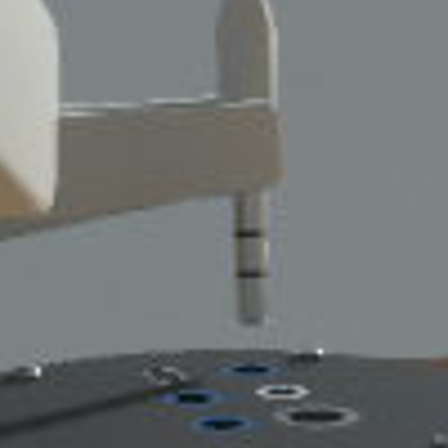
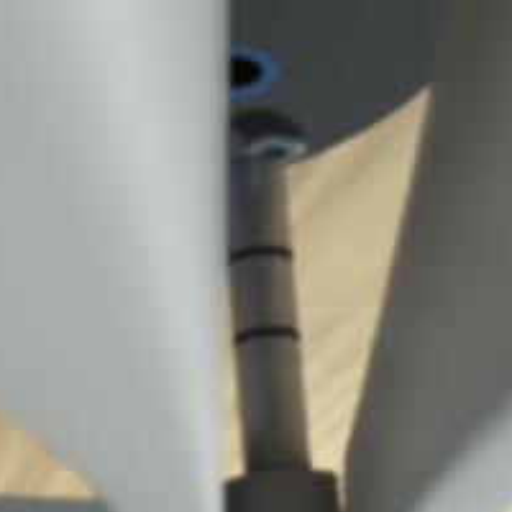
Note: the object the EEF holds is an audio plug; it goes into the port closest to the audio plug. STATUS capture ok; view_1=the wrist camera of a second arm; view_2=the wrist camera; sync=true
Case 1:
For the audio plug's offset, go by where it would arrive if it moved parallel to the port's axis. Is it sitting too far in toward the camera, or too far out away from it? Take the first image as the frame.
Too far out away from it
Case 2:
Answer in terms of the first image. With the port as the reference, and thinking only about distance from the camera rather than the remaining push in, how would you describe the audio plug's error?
Further from the camera than the target
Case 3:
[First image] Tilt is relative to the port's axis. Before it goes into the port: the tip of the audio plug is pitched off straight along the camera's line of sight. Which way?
Toward the lens
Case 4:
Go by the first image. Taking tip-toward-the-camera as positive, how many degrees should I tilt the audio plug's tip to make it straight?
-4 degrees
